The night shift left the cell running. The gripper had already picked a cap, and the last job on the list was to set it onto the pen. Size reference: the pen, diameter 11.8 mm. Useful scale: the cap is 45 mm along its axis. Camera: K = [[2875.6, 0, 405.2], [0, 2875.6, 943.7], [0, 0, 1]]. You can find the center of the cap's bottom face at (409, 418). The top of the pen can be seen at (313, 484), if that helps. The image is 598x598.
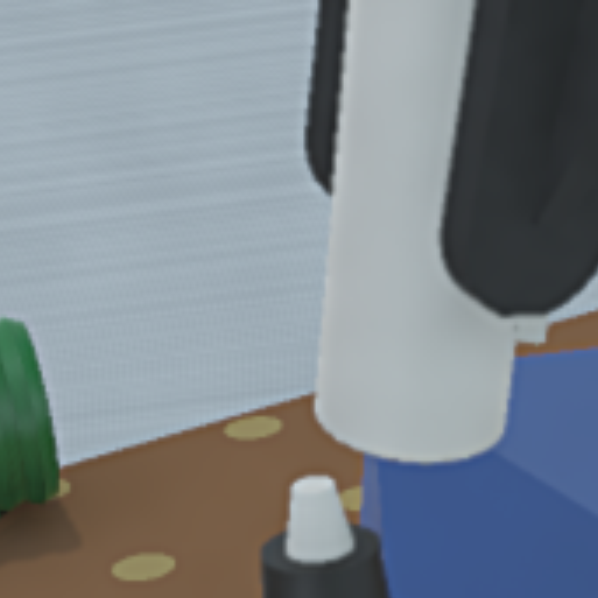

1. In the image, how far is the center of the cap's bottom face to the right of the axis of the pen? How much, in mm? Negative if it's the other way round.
9
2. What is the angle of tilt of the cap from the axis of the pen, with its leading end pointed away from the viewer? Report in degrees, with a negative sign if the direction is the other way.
6
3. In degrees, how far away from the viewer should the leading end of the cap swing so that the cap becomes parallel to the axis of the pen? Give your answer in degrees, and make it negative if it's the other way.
-6
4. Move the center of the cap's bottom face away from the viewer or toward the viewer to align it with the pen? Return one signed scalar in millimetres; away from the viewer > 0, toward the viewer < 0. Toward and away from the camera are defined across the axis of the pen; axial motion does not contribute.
-4
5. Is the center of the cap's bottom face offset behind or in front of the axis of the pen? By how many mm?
Behind, 4 mm
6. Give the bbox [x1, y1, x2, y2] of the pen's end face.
[292, 476, 333, 493]
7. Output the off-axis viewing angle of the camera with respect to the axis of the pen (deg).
67 degrees
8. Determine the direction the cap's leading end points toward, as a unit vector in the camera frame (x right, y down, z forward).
[-0.10, 0.79, 0.61]
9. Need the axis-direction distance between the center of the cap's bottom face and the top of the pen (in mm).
4 mm
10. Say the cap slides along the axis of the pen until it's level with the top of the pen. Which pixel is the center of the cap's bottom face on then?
(413, 457)
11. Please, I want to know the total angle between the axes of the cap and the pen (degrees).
12 degrees
